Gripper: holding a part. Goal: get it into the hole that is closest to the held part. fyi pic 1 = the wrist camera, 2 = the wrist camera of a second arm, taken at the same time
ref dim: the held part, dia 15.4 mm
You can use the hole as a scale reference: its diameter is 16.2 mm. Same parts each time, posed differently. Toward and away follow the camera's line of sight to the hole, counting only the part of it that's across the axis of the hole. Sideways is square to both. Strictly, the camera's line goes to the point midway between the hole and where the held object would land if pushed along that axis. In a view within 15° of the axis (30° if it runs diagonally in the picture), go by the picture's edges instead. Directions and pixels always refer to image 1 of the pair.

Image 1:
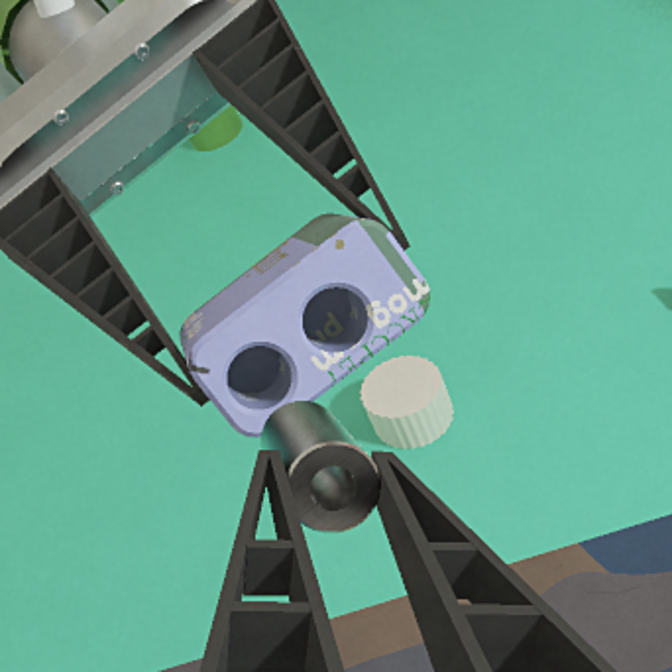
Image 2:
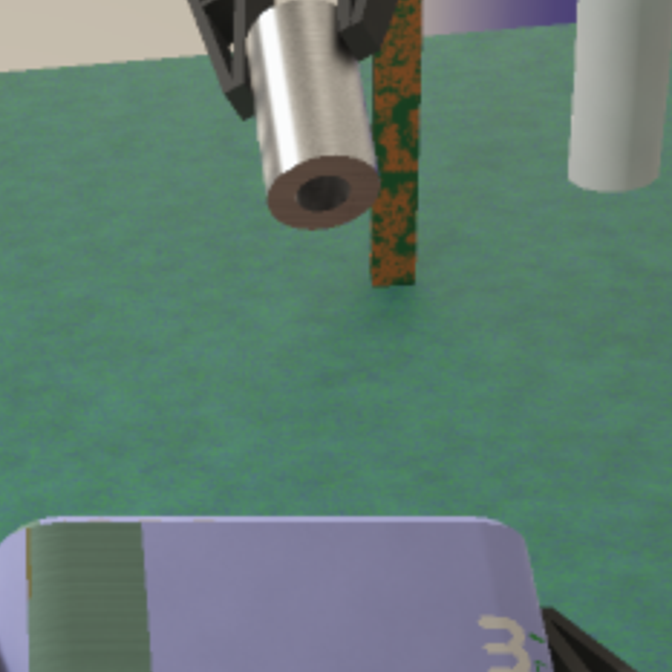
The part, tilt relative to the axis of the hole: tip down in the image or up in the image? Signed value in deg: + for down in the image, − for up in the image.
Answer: 0
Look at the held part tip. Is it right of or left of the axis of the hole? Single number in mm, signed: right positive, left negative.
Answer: 0.0
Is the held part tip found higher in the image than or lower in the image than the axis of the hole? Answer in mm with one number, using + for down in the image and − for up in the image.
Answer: 0.0
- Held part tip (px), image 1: (301, 440)
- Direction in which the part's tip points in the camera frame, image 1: [-0.01, -0.18, 0.98]

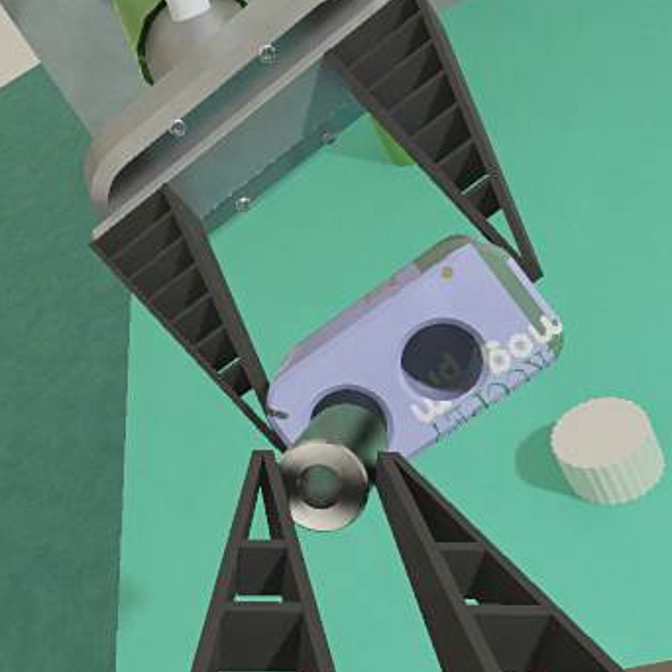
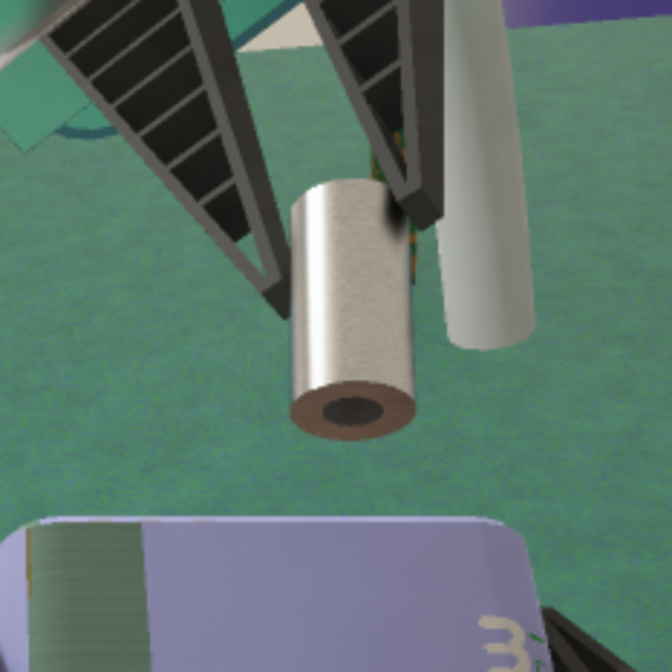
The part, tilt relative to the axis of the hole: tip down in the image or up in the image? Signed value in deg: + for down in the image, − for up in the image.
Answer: 0
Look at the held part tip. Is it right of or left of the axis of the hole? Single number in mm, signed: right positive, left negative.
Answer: 0.0
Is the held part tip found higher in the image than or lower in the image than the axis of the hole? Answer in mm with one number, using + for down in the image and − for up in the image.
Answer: -2.1
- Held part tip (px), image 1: (346, 444)
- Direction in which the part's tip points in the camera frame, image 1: [0.33, -0.15, 0.93]

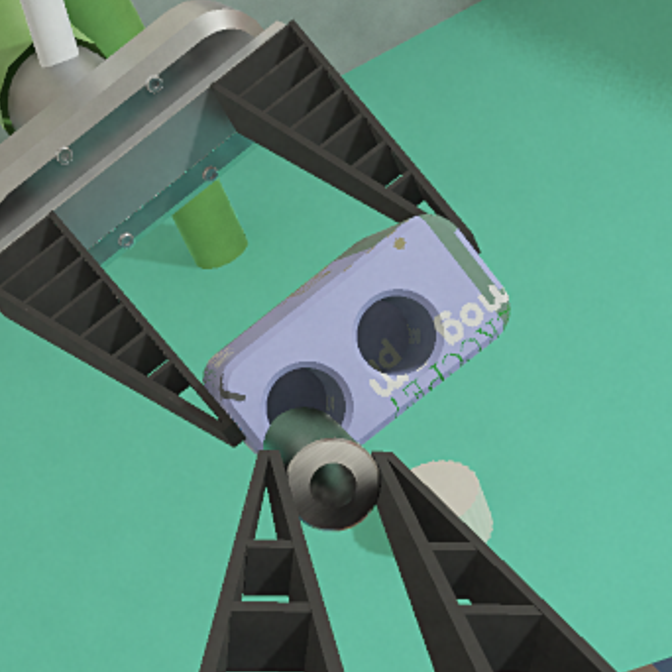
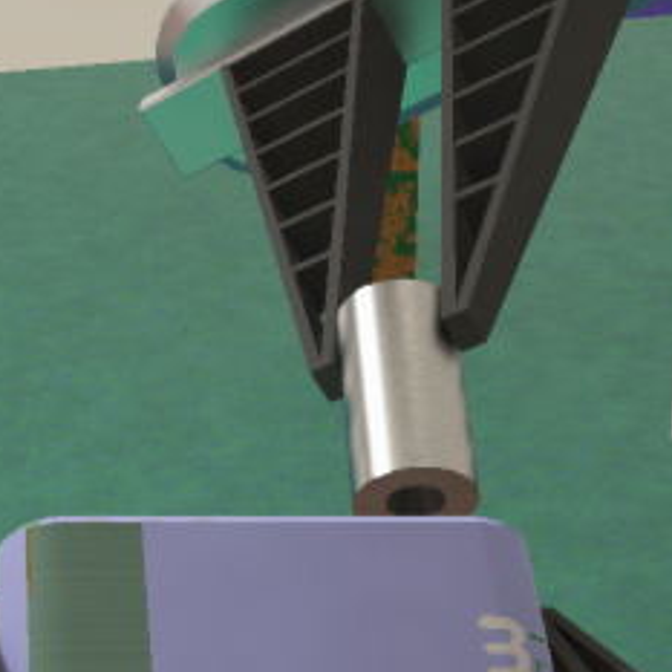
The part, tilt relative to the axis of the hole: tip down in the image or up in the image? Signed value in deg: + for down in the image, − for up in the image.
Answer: -6
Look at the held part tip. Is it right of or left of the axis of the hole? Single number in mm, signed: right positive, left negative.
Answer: -2.9
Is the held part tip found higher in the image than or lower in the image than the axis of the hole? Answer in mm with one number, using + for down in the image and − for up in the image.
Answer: 6.6
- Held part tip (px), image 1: (303, 447)
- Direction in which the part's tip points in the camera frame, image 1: [0.01, -0.13, 0.99]

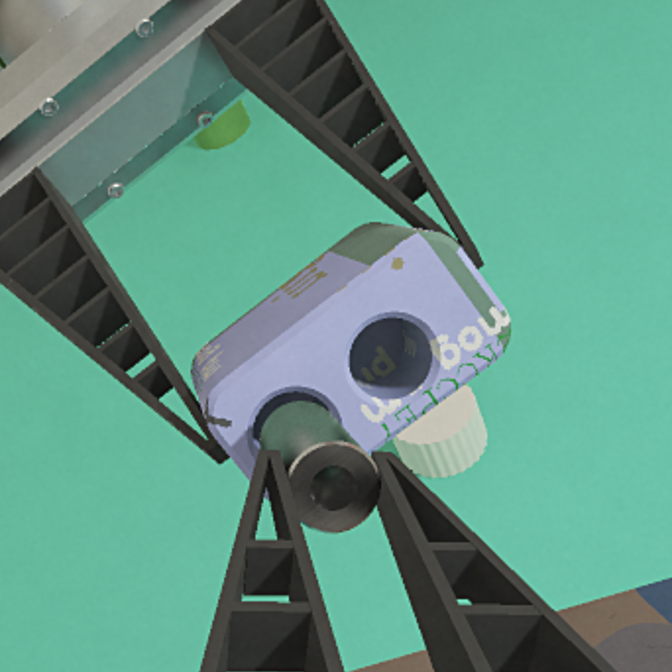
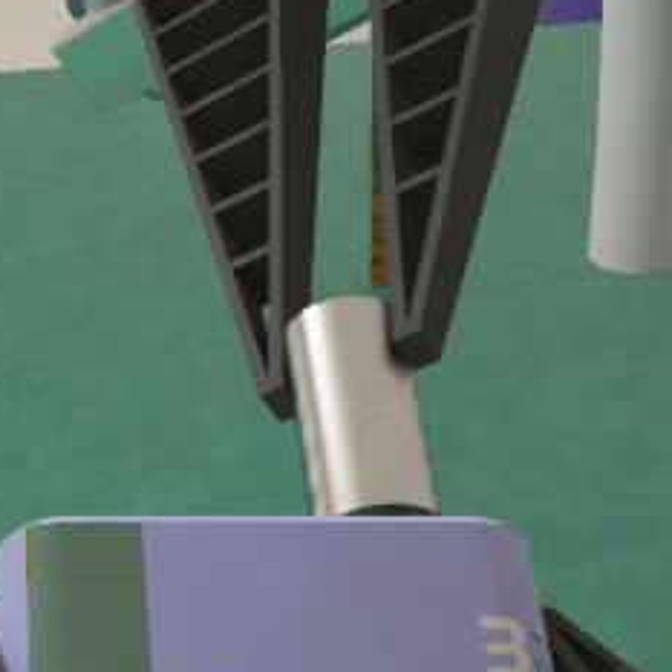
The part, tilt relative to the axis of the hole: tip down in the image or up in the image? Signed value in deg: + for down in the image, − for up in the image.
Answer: 0
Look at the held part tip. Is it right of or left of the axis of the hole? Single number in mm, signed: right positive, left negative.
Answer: 0.0
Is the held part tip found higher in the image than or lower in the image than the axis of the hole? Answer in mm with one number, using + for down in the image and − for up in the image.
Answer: -0.1
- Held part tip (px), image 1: (300, 440)
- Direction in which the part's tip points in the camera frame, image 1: [-0.02, -0.18, 0.98]

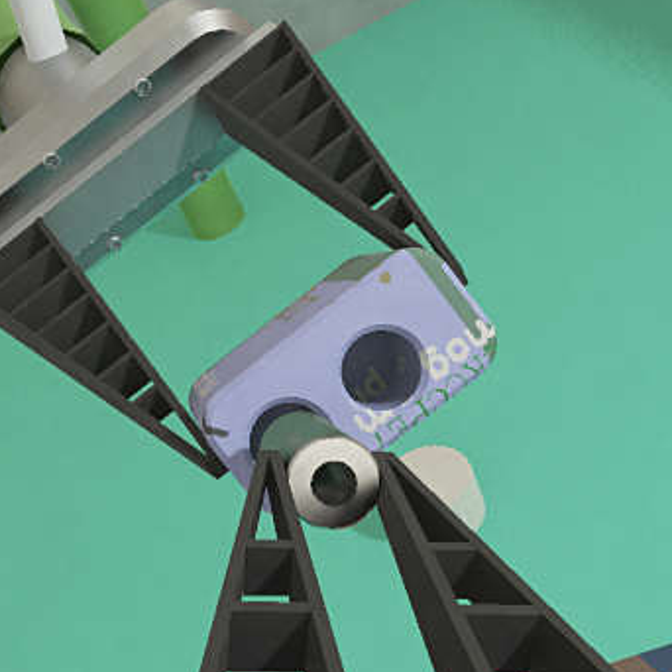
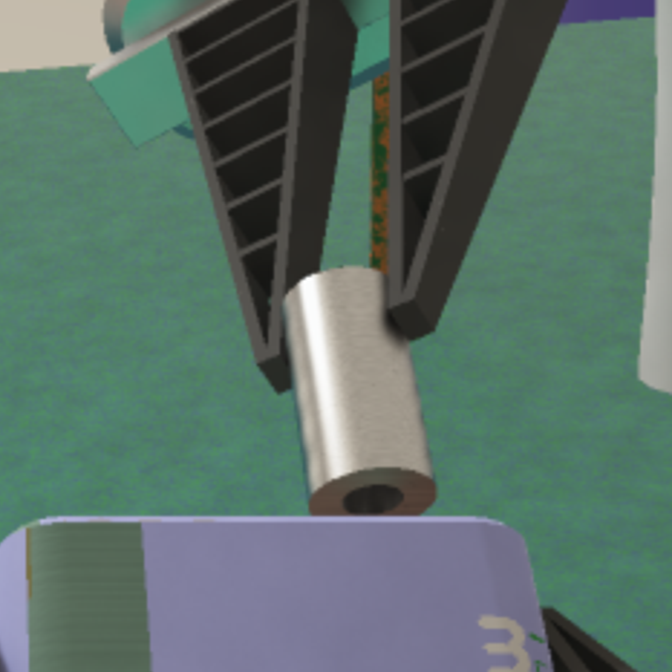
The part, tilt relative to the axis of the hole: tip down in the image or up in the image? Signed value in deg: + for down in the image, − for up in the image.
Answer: 0
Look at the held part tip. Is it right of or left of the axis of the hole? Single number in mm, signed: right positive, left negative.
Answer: 0.0
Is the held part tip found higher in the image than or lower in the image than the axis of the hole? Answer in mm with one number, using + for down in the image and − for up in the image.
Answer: 0.0
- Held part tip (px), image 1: (299, 452)
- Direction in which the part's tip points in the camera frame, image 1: [-0.02, -0.08, 1.00]

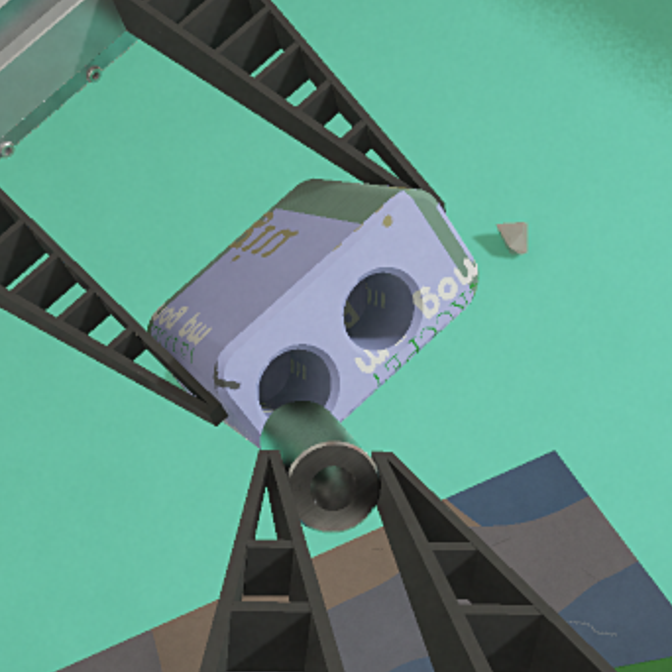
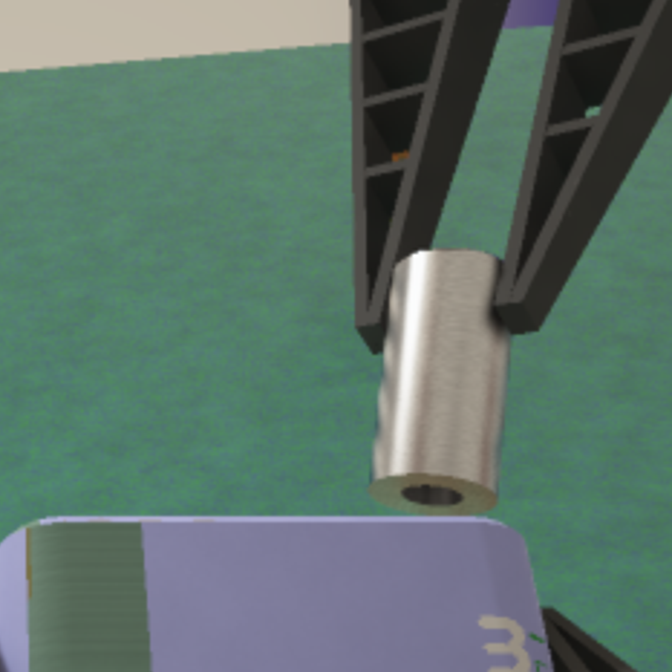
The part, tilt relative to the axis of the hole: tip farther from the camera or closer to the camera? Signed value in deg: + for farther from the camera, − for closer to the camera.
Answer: 15
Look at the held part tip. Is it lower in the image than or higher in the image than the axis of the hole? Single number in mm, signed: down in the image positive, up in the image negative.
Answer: 8.1
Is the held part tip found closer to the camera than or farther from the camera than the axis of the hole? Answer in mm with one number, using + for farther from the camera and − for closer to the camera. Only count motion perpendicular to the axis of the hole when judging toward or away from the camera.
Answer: -1.0
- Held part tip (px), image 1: (301, 440)
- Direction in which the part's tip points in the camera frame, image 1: [-0.01, -0.18, 0.98]
